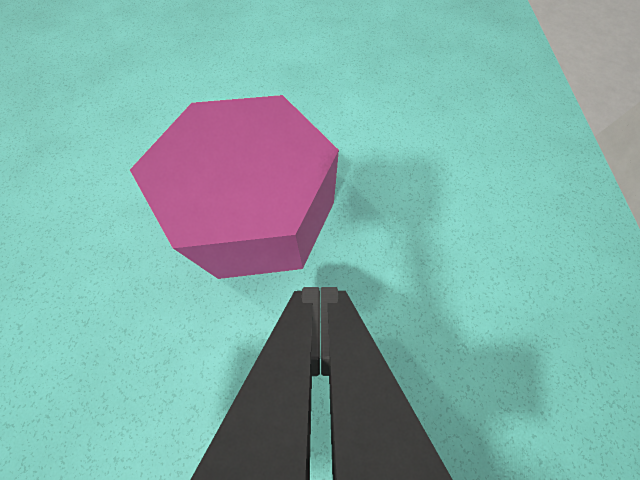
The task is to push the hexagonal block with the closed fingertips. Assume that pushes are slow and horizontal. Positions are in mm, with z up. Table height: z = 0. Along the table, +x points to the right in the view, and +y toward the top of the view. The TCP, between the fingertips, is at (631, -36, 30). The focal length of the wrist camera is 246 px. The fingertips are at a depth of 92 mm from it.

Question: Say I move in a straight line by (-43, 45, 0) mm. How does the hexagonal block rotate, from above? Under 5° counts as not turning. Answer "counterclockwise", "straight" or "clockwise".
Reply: clockwise

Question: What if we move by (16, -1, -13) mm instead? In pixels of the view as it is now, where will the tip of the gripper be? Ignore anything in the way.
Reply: (357, 301)

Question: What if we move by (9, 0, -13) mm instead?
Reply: (341, 300)

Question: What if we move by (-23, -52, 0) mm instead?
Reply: (241, 475)

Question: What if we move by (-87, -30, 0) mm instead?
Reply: (55, 386)

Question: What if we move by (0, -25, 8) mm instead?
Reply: (320, 369)
